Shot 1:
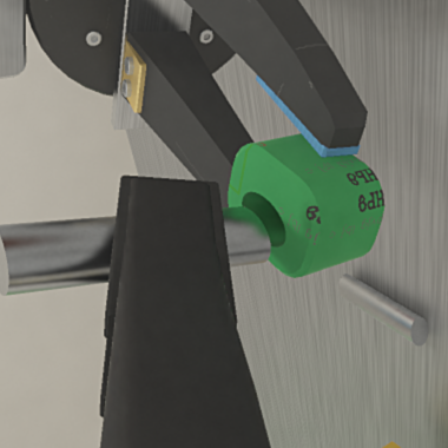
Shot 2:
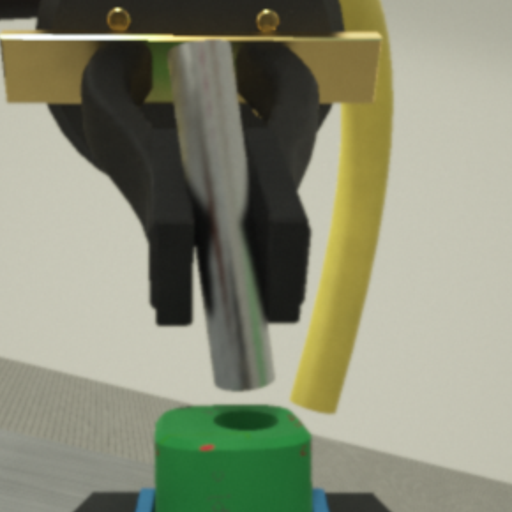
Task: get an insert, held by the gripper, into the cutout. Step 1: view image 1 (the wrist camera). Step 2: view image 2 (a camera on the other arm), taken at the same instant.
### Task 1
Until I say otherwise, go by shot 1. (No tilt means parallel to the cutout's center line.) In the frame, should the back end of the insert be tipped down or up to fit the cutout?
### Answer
down

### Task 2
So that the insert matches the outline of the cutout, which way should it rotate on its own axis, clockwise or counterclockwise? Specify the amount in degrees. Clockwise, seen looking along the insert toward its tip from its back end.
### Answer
clockwise, 1°

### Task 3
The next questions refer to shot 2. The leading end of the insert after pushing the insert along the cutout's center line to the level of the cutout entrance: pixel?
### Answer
[245, 416]

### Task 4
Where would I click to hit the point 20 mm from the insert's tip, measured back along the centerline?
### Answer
[224, 236]

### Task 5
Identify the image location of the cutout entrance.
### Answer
[245, 420]

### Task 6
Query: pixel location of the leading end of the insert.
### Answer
[244, 379]

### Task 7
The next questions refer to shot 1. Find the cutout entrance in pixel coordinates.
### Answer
[263, 219]

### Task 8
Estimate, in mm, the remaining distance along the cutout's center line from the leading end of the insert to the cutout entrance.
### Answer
5.1 mm

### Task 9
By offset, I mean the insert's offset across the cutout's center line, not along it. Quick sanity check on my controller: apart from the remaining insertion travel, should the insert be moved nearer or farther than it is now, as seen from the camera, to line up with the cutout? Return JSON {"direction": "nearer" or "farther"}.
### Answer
{"direction": "farther"}

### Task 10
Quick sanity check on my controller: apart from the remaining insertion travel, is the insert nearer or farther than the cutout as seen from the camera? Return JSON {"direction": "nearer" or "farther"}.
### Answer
{"direction": "nearer"}

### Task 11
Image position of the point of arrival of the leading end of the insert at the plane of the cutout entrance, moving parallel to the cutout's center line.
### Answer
[271, 228]

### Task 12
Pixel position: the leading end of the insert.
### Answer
[249, 234]

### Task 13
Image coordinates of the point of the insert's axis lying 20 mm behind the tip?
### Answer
[149, 244]

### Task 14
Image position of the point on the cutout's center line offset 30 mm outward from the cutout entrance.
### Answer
[117, 258]

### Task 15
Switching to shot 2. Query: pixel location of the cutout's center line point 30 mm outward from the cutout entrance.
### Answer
[242, 197]

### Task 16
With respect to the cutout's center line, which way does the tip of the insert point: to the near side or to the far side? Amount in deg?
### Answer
far side, 5°

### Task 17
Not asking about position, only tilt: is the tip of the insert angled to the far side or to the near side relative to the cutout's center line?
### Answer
far side
